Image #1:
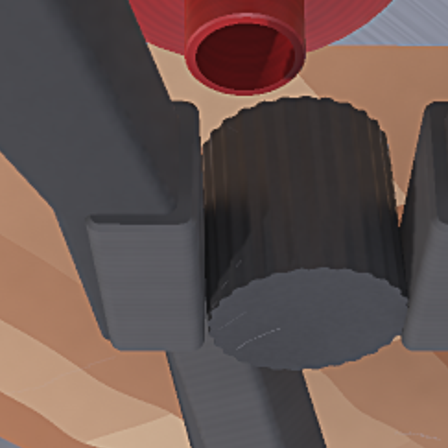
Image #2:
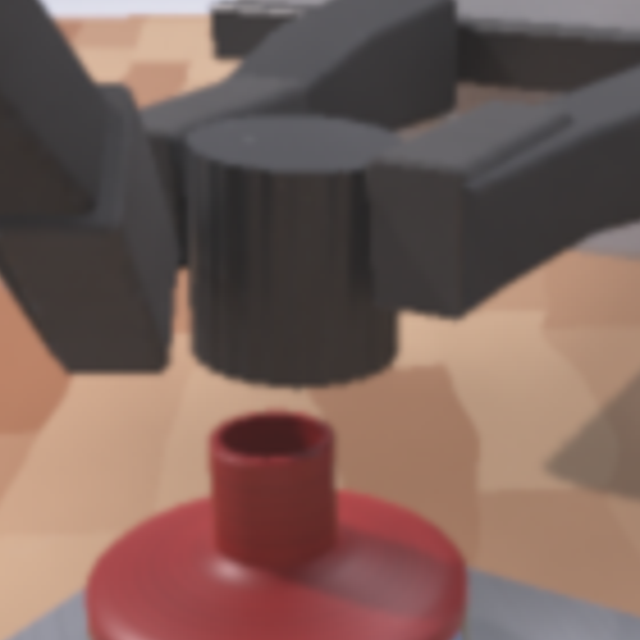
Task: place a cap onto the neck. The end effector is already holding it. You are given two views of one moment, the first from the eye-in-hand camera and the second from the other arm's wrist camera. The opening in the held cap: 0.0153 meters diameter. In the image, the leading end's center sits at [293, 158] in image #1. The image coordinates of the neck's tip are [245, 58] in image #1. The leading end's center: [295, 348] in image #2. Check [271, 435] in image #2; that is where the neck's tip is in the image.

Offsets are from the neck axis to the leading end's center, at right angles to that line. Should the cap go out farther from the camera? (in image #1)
No
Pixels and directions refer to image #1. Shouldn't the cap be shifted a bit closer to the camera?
Yes
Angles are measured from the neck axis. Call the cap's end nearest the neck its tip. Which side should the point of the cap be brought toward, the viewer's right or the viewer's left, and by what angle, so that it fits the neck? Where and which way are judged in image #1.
The viewer's right, 2°
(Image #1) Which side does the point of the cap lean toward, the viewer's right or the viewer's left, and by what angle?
The viewer's left, 2°
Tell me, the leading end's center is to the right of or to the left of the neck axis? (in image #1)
right
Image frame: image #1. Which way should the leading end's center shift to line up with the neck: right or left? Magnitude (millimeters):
5.1 mm left
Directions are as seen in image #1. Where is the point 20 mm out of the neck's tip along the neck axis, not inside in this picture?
[248, 206]
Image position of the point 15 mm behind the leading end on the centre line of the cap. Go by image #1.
[304, 273]
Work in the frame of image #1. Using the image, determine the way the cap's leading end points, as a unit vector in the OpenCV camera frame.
[-0.06, -0.90, 0.43]
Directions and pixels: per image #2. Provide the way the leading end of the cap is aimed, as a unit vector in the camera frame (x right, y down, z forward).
[-0.05, 0.90, 0.44]
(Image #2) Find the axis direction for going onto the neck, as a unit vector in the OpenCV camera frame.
[0.00, 0.90, 0.44]
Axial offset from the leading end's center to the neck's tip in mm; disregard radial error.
12.0 mm
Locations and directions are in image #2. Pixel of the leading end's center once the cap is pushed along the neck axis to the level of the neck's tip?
[299, 454]
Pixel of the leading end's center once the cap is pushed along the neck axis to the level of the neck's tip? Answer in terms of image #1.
[290, 72]
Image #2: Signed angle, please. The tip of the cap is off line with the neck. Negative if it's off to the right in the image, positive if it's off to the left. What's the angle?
3°
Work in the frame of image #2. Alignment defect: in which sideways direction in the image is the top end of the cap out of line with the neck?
Right
